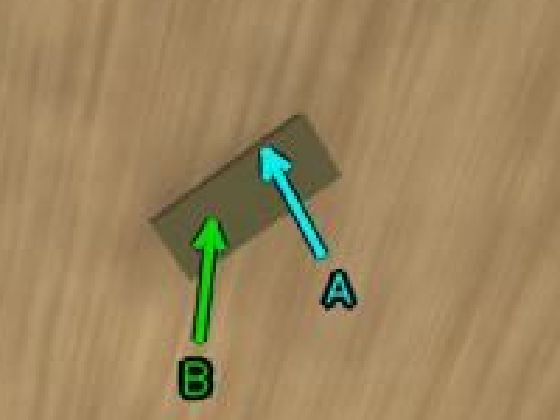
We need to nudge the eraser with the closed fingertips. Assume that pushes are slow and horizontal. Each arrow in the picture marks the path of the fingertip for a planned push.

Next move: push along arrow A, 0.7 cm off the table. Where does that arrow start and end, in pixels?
From [321, 254] to [266, 151]

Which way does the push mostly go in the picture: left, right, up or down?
up

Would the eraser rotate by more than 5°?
Yes.
